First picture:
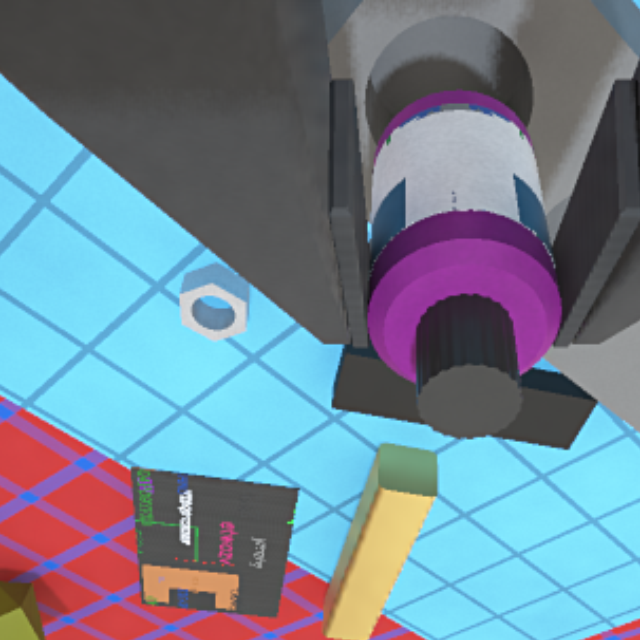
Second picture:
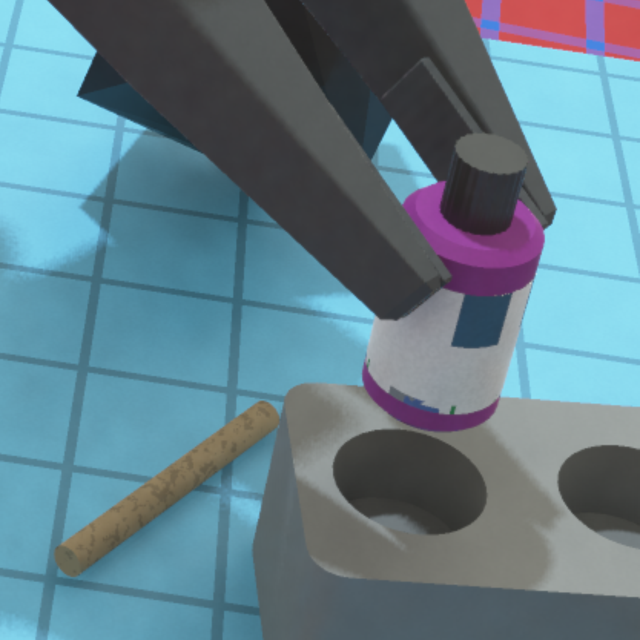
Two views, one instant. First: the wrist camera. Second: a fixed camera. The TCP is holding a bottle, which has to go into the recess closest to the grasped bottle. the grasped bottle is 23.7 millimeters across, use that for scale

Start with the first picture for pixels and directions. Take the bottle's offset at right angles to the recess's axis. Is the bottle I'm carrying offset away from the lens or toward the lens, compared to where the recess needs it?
It's offset toward the lens.
